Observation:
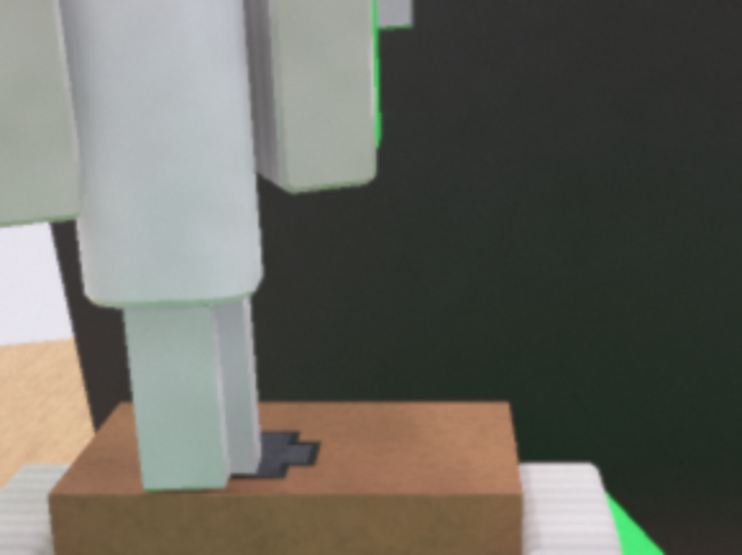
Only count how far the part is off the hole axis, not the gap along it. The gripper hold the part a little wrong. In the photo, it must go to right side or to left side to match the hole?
Right side
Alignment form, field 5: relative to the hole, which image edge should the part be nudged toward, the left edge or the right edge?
Right edge
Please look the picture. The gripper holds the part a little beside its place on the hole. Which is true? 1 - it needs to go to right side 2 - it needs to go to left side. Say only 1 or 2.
1
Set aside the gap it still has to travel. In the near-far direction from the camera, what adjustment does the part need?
Move it farther from the camera.
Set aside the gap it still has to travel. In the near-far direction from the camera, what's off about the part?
It's too near the camera.
